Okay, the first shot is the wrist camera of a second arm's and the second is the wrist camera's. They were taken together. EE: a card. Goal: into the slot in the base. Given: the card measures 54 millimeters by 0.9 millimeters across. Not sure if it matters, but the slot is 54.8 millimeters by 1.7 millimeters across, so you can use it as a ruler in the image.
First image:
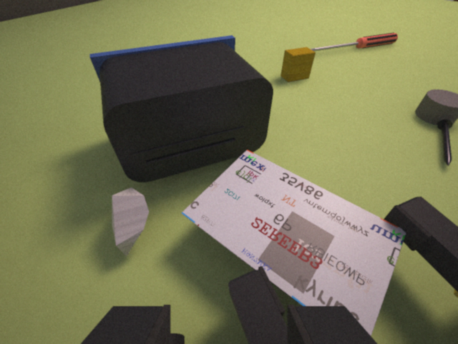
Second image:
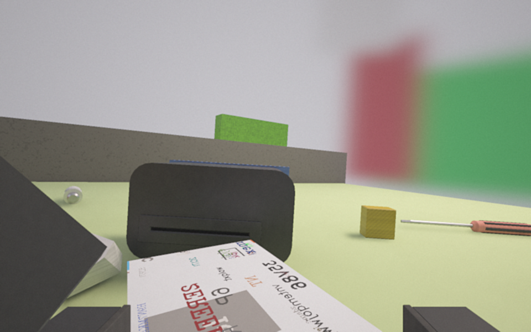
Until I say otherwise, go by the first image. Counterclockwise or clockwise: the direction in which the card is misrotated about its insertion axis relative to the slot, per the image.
counterclockwise

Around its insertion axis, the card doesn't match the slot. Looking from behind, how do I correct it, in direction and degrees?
Clockwise by 3°

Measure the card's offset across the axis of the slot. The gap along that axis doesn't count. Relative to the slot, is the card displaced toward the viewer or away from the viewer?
Away from the viewer

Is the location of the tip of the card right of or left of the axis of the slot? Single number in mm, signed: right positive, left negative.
5.5

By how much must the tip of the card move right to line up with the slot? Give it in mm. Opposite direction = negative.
-5.5

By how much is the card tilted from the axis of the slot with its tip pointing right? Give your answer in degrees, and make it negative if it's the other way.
-28

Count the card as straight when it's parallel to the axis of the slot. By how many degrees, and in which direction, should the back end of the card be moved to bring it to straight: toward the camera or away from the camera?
8°, toward the camera

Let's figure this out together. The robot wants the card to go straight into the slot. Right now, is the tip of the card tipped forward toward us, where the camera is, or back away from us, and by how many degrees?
Forward toward us, 8 degrees.
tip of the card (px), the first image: (217, 178)
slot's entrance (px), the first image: (193, 149)
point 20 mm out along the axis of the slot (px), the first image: (203, 172)
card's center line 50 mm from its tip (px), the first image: (302, 230)
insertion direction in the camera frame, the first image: [-0.38, -0.67, 0.63]
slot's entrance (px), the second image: (199, 232)
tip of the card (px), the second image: (196, 250)
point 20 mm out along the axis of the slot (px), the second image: (188, 244)
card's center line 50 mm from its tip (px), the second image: (239, 311)
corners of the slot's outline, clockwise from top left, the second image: (151, 227), (247, 233), (247, 236), (151, 230)
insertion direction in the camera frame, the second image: [0.00, 0.00, 1.00]
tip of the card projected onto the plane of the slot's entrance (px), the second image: (209, 233)
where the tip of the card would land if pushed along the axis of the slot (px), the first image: (202, 147)

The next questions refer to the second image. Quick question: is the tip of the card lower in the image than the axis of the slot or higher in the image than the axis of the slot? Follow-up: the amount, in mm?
lower, 0.5 mm

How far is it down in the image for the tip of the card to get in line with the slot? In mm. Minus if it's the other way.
-0.5
